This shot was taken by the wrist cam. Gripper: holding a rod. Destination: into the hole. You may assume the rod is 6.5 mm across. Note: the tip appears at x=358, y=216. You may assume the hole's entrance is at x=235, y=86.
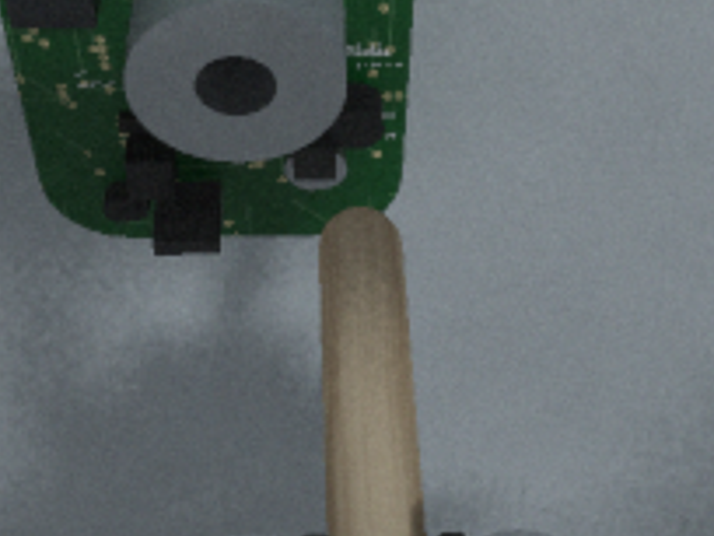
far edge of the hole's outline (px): x=237, y=115
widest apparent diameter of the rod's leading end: 38 px
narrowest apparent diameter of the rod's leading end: 23 px
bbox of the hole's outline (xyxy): [194, 56, 277, 115]
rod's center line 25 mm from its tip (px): x=375, y=514
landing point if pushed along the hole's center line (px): x=352, y=84

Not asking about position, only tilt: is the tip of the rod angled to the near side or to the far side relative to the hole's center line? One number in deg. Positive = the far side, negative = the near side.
-2
